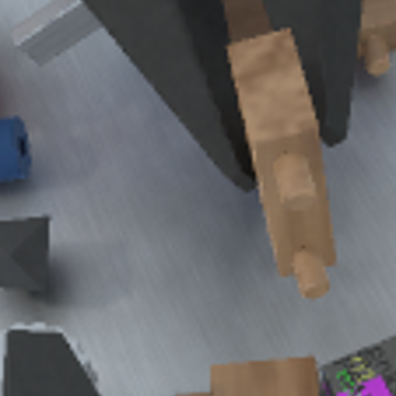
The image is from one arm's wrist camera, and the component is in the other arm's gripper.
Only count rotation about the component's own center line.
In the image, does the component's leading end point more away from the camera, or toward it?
Toward

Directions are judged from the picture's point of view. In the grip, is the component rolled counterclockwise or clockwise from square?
Clockwise

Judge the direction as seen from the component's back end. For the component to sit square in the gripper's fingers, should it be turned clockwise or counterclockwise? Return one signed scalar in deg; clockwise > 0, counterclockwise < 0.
22
